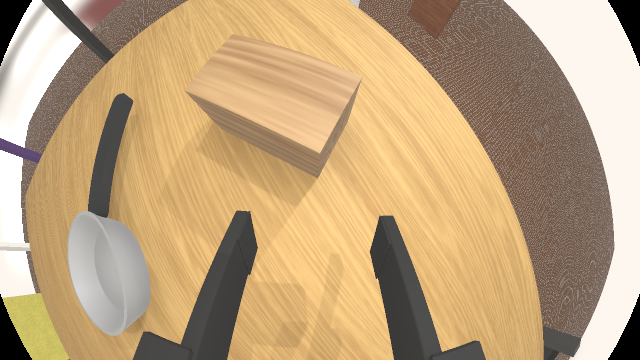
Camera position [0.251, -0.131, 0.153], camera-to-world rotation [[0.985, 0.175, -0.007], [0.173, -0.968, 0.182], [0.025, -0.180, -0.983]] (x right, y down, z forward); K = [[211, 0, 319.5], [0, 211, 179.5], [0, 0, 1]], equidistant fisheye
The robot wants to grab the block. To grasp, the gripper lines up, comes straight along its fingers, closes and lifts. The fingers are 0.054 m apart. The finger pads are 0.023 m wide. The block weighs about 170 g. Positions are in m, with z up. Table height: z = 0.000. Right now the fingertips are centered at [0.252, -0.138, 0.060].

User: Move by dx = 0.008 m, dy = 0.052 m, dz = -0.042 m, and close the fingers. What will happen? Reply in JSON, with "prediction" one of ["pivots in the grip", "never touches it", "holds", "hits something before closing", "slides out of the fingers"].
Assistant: {"prediction": "hits something before closing"}

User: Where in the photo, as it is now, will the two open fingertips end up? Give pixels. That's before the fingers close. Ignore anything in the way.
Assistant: [299, 151] and [378, 154]

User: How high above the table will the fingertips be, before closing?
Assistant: 0.018 m

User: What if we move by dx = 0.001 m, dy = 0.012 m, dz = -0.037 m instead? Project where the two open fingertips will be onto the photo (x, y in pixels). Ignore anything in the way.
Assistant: [275, 208] and [362, 210]

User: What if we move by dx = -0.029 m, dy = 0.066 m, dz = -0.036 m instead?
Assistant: [250, 122] and [329, 123]
